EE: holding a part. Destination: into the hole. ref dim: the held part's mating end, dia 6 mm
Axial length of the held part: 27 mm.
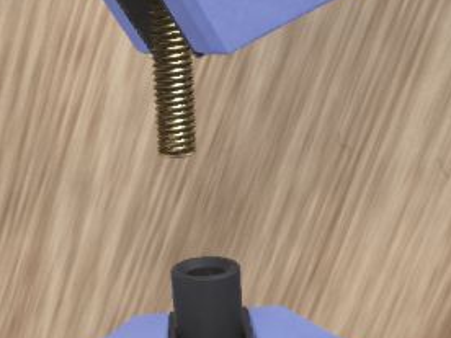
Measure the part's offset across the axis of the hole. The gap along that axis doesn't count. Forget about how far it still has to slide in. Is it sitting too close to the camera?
Yes

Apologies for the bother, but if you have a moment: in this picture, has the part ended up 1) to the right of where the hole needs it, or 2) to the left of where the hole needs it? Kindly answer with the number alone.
2

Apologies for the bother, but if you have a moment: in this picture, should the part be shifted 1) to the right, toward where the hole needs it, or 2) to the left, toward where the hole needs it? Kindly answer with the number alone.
1

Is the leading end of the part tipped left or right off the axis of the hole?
left

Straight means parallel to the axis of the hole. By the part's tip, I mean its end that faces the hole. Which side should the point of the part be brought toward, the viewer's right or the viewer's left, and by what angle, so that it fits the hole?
The viewer's right, 2°
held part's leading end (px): (177, 153)
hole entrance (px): (205, 266)
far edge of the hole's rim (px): (204, 260)
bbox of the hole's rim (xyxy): [185, 260, 225, 273]
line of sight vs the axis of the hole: 71 deg
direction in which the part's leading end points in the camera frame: [0.02, 0.88, 0.47]
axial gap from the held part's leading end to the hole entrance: 20.7 mm
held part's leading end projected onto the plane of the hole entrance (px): (187, 285)
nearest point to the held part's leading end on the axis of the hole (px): (196, 142)
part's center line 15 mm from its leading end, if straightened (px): (168, 43)
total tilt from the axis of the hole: 6 deg
